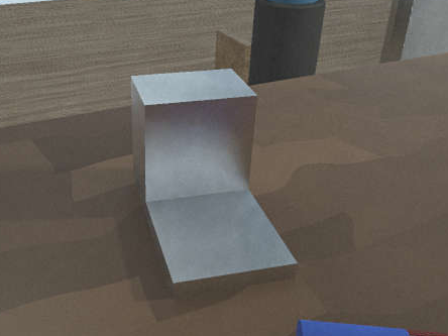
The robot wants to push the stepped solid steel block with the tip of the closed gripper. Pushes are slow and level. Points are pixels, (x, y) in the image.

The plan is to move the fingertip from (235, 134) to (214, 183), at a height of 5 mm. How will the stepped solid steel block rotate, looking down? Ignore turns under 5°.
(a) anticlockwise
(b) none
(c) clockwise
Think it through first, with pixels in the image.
In the image, it goes mostly down.
The center of mass is at (193, 155). Projected to the push's height, it's at (192, 191).
The push's line passes right of the center of mass.
Pushing down, right of the center of mass, turns it clockwise.
Answer: c
